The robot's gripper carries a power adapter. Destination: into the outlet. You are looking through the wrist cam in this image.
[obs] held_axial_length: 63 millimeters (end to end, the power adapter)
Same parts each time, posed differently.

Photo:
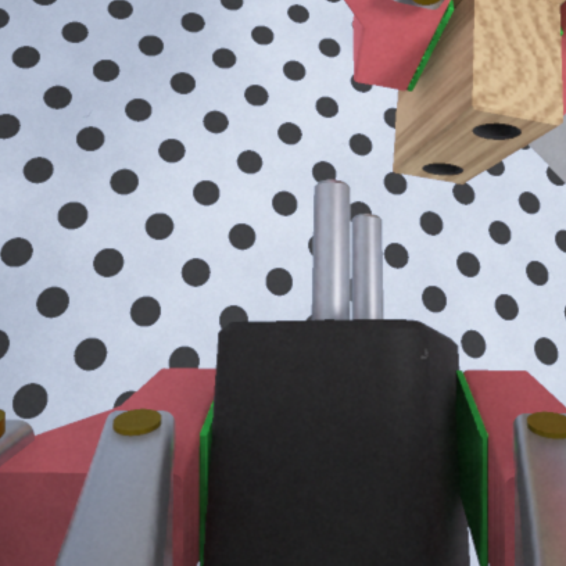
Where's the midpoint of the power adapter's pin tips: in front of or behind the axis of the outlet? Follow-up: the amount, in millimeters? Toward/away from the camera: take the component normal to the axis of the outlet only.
In front, 5.2 mm
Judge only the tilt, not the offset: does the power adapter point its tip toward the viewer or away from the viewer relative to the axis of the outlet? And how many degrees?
Toward, 1 degree
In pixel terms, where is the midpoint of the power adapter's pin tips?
[350, 201]

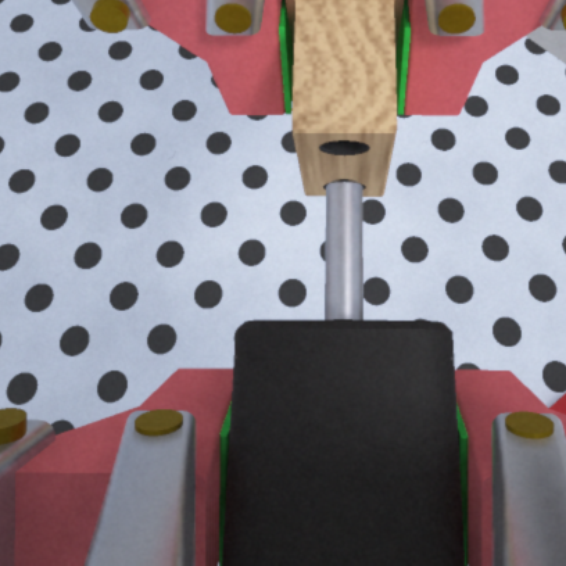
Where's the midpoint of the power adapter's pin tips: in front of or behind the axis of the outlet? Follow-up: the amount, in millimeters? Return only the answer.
0.0 mm
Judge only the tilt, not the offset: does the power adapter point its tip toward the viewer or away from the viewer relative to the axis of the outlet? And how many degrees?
0 degrees
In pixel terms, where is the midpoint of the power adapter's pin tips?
[344, 201]

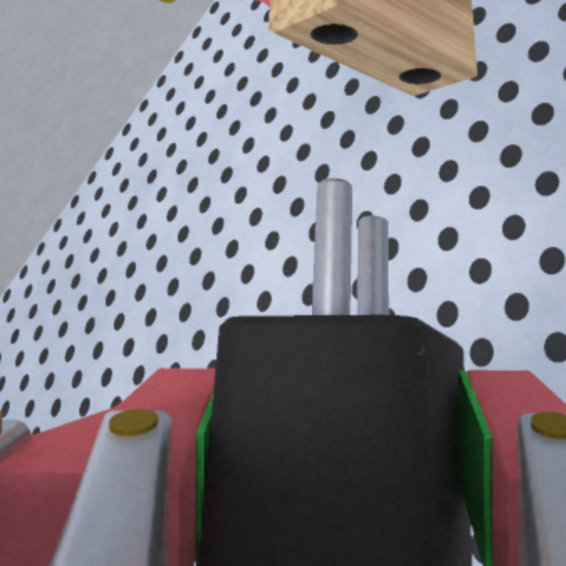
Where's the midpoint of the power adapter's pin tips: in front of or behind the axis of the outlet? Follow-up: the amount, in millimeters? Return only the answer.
Behind, 2.5 mm
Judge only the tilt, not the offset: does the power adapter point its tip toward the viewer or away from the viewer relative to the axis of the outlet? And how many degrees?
Away, 1 degree
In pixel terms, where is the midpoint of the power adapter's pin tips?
[355, 201]

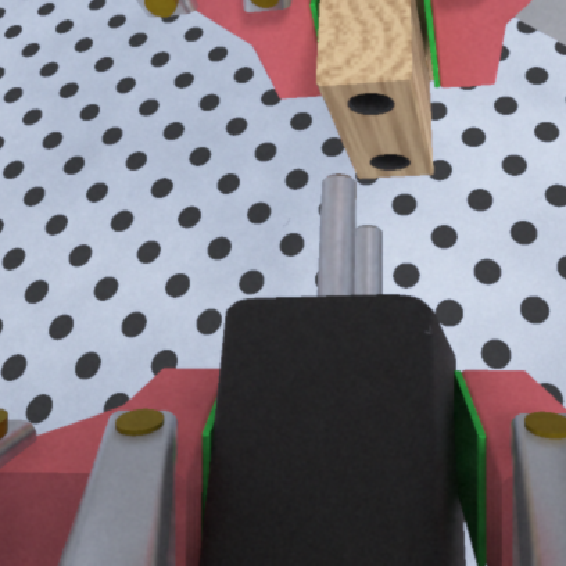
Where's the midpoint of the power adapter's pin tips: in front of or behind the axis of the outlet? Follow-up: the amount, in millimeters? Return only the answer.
Behind, 0.8 mm
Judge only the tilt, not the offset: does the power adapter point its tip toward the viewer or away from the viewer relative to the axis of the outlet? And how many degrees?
0 degrees
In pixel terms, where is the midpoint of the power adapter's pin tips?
[354, 205]

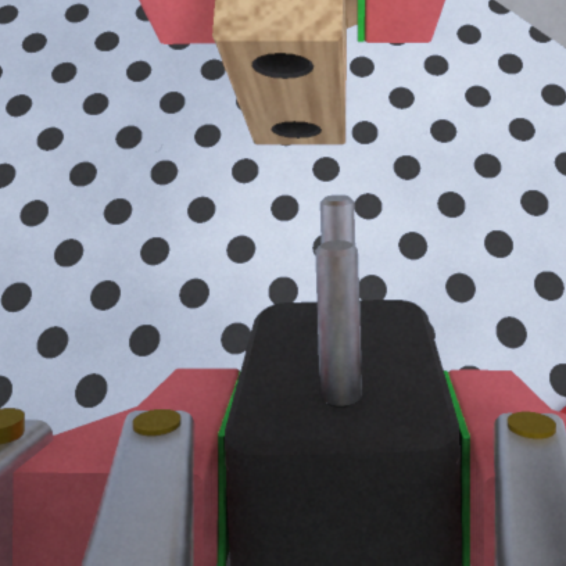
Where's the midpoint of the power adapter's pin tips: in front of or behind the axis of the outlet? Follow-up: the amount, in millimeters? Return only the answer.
Behind, 6.9 mm
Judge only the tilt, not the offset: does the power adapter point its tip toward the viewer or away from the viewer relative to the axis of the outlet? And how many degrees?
Toward, 29 degrees
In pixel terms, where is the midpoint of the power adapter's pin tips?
[336, 219]

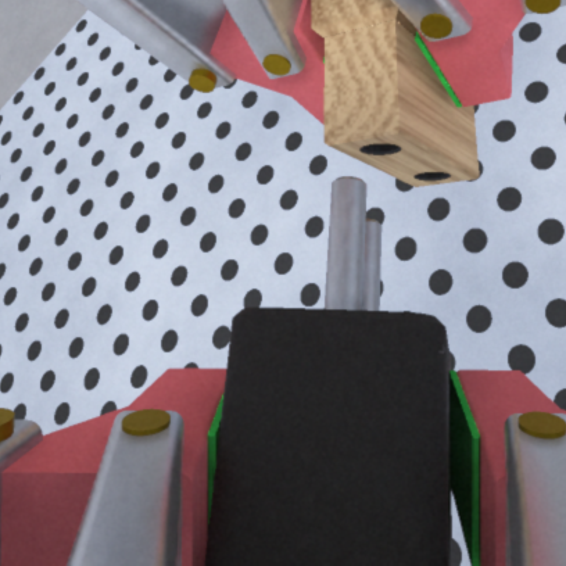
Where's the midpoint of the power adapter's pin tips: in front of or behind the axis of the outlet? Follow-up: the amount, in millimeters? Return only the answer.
In front, 16.8 mm
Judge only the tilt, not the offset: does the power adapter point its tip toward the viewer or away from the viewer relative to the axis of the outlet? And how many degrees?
Away, 4 degrees
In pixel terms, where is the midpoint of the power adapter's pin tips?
[359, 202]

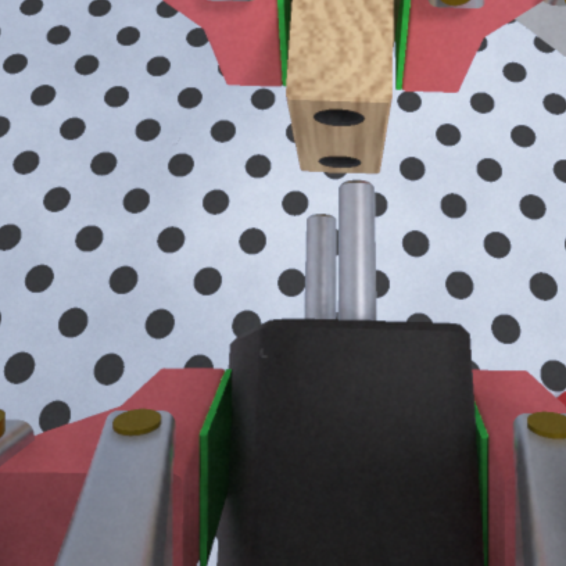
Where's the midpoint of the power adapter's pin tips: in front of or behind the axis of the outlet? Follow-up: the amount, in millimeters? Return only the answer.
Behind, 2.3 mm
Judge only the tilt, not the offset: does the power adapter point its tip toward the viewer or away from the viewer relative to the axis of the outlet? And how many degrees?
0 degrees
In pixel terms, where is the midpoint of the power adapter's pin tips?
[337, 201]

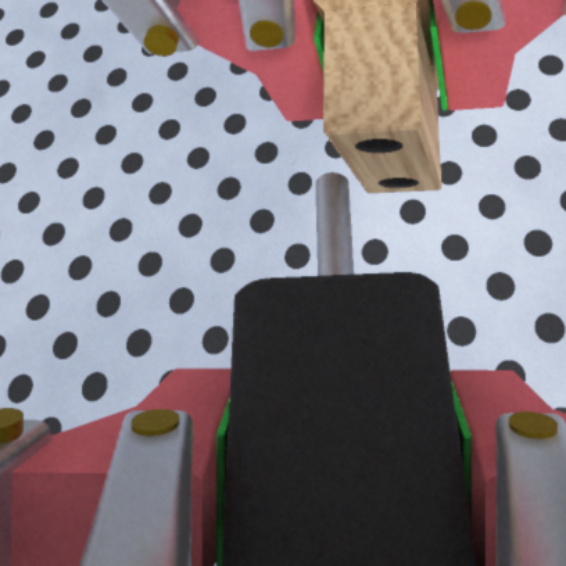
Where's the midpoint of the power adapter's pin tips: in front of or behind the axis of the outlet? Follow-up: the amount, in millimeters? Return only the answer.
Behind, 1.8 mm
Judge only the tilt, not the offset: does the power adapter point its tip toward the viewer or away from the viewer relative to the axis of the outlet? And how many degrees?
Away, 15 degrees
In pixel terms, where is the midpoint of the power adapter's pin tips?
[333, 213]
